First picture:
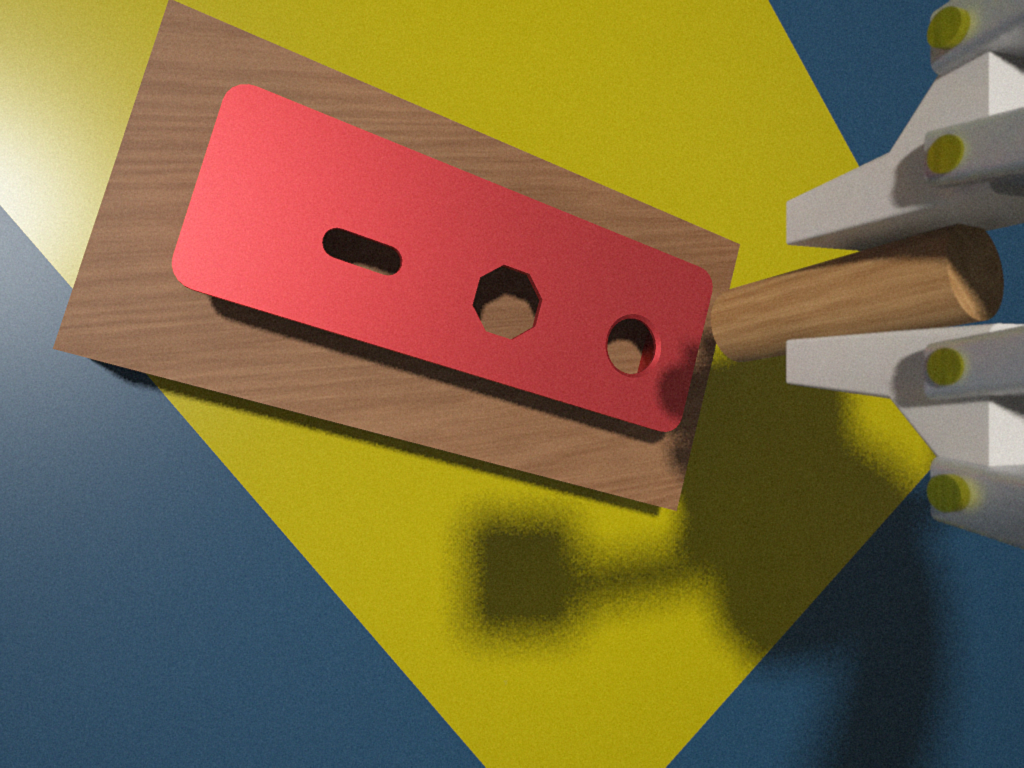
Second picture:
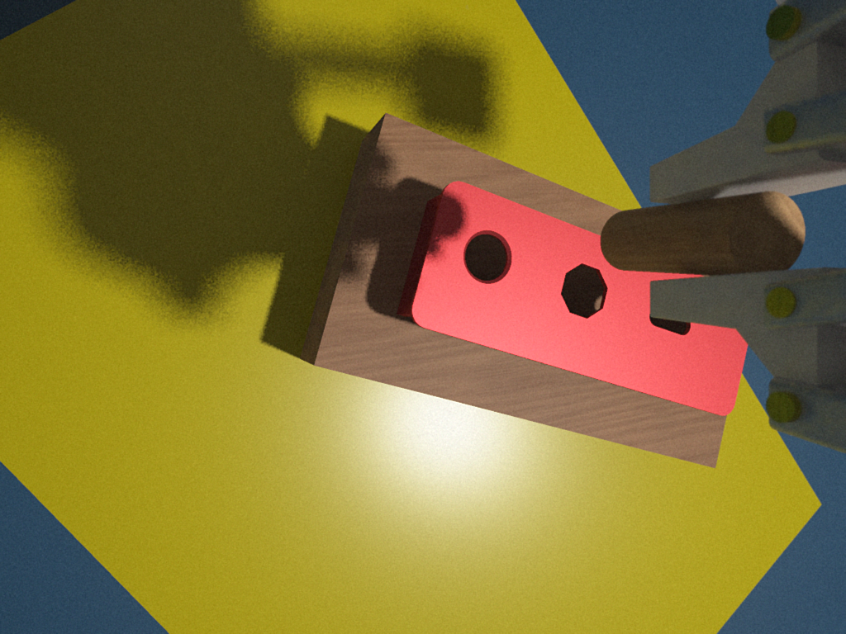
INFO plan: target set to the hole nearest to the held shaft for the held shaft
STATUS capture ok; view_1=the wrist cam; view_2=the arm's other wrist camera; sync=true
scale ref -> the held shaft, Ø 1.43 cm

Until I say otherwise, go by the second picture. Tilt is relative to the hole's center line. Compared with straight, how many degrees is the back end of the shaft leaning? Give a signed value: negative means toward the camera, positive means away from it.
-10°
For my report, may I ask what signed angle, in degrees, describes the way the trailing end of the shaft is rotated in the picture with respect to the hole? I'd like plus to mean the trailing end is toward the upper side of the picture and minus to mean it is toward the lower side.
-4°
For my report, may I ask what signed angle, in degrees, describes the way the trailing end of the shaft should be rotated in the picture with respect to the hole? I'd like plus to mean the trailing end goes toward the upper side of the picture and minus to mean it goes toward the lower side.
+4°
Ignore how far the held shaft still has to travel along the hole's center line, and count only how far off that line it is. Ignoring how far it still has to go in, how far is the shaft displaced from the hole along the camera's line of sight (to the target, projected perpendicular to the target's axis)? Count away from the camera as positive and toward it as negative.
+9 mm
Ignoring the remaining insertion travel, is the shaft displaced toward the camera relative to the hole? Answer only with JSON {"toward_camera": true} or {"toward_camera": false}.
{"toward_camera": false}
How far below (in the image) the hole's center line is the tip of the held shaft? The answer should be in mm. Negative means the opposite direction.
3
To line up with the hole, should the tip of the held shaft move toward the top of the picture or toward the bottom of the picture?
Up
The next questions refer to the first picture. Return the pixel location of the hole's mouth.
(633, 345)
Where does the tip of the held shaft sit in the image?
(738, 325)
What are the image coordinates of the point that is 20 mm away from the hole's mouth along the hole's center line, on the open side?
(676, 341)
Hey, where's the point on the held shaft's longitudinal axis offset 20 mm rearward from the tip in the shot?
(829, 304)
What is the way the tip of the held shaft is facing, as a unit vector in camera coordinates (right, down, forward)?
[-0.49, 0.11, 0.86]
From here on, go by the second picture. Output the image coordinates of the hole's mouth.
(488, 257)
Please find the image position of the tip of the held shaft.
(628, 240)
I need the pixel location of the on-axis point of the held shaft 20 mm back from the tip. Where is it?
(679, 238)
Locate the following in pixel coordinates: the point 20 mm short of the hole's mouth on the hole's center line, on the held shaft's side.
(518, 250)
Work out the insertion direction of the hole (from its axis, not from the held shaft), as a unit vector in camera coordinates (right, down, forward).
[-0.34, 0.00, 0.94]
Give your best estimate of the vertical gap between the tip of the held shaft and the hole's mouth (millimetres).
55
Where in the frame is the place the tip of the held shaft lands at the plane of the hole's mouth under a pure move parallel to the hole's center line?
(515, 261)
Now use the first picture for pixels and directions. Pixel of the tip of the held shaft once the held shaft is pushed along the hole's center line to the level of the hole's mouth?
(601, 341)
